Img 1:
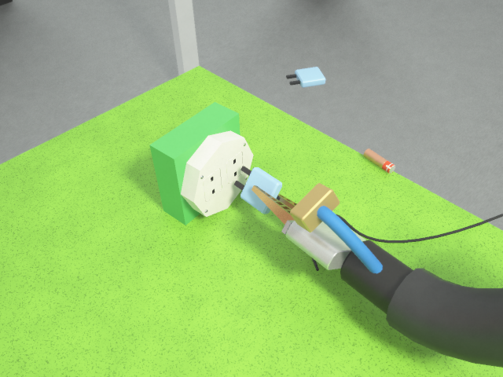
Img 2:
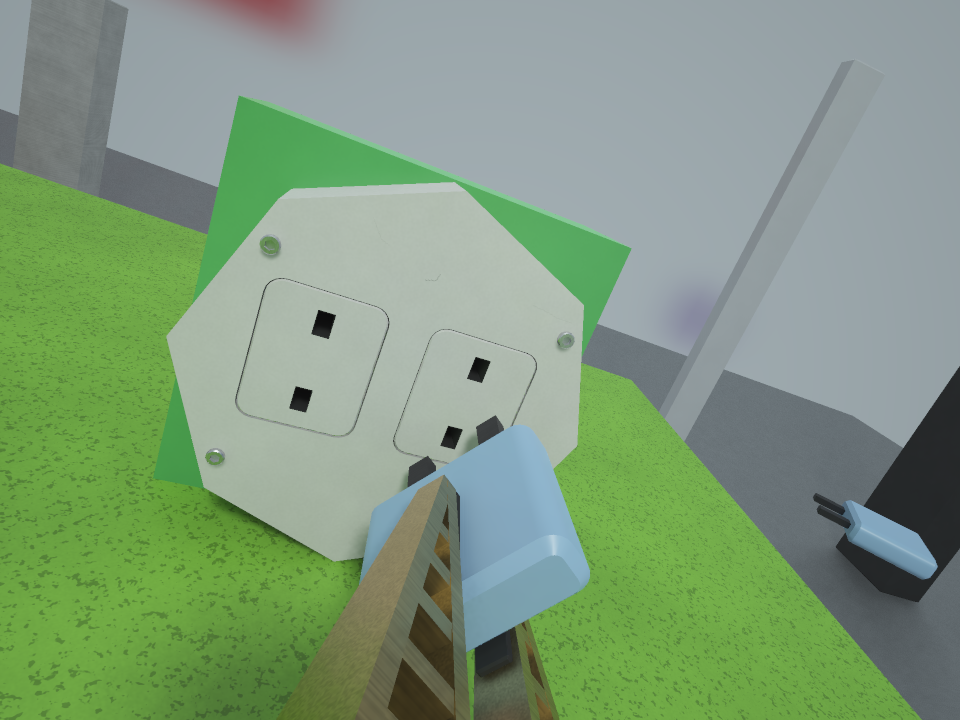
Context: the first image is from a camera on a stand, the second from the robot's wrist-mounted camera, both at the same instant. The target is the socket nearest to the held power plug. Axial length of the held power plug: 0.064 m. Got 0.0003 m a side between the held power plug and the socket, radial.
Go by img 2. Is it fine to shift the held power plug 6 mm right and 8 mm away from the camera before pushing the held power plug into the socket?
Not yet. That move goes the wrong way. Swing the held power plug's tail end 5° right and 3° away from the camera, pivoting on its tip. Twist it 37° counterclockwise, as seen from its tail end. Move the held power plug 6 mm right and 8 mm towards the camera. Then guide it straight in.
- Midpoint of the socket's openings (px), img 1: (235, 167)
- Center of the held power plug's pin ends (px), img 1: (238, 175)
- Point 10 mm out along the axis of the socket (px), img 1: (240, 170)
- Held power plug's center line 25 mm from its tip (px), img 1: (252, 184)
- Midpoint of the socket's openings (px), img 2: (464, 404)
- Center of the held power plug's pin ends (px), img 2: (455, 445)
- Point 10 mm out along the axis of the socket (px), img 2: (470, 421)
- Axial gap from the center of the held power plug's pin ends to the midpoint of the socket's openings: 6 mm
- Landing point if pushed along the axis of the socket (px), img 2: (452, 434)
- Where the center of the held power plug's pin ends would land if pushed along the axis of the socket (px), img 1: (235, 173)
